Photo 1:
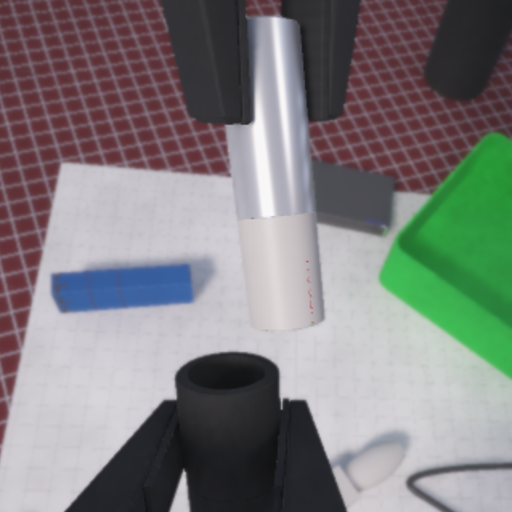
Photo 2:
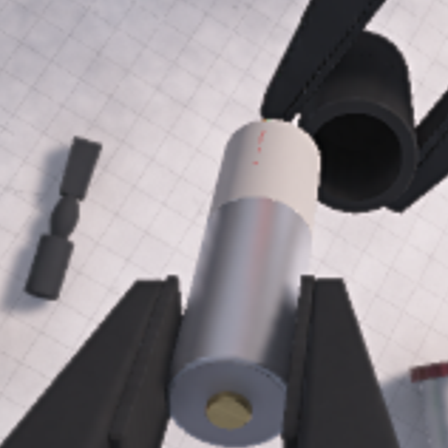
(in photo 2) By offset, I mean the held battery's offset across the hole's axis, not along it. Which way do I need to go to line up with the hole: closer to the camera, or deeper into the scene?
Deeper into the scene.

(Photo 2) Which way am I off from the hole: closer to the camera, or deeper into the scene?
Closer to the camera.

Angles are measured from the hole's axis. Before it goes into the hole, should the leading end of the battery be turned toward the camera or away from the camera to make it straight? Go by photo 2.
away

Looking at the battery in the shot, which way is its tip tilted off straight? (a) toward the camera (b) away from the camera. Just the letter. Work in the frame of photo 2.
a

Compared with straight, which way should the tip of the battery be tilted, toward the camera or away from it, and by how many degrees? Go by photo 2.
Away from the camera, 10°

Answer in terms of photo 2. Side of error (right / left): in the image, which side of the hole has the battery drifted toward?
Left

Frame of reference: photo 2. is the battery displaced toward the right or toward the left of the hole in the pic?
toward the left
